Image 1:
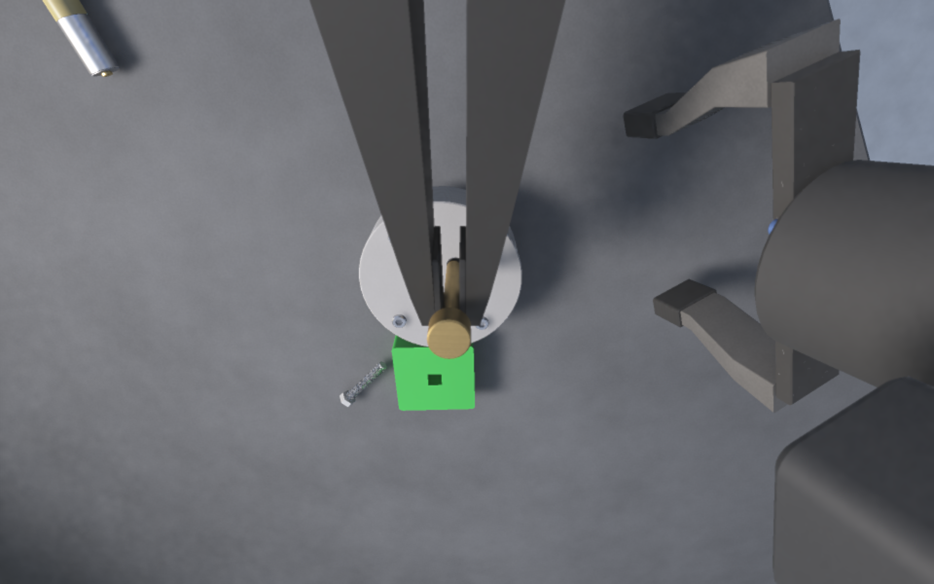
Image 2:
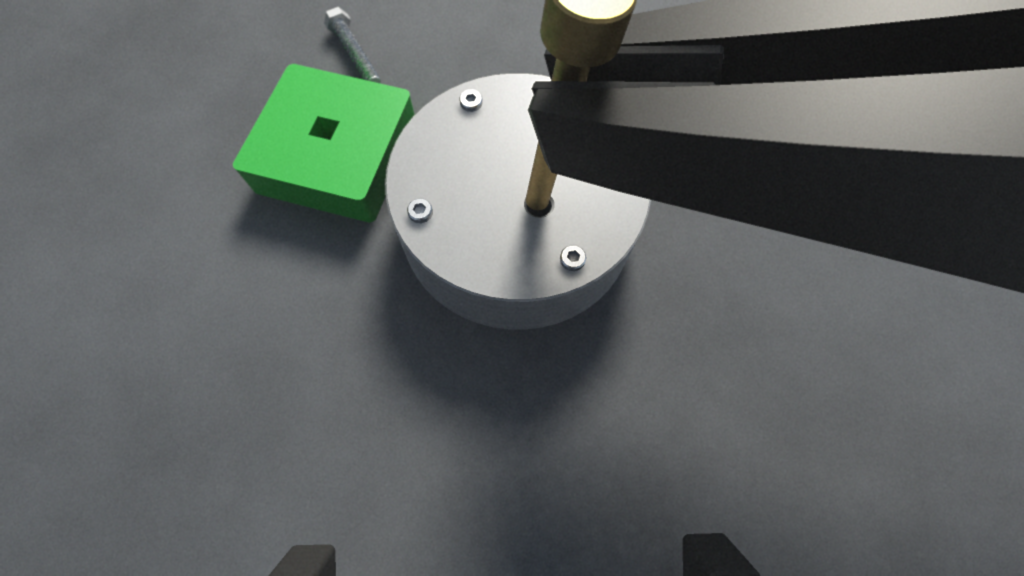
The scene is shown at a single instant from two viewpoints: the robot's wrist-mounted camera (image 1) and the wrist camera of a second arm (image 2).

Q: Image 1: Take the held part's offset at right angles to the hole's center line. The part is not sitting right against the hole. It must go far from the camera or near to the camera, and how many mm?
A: Near to the camera, by 1 mm.
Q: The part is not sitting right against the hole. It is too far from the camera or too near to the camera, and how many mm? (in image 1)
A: Too far from the camera, by 1 mm.
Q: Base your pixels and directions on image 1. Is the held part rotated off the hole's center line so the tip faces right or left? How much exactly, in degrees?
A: 0°
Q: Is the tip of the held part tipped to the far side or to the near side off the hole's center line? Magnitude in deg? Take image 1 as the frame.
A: far side, 5°
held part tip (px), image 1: (453, 267)
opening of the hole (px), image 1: (455, 265)
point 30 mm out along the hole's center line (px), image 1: (454, 299)
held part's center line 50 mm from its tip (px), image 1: (450, 320)
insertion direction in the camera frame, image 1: [0.00, -0.47, 0.88]
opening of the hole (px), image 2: (539, 204)
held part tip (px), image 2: (537, 199)
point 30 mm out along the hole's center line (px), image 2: (547, 129)
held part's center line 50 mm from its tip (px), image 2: (575, 53)
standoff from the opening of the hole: 0 mm
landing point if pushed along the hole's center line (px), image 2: (537, 200)
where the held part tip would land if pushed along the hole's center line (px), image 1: (453, 267)
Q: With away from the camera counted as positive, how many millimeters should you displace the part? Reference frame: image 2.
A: -1 mm
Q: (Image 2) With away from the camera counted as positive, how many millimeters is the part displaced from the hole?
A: 1 mm
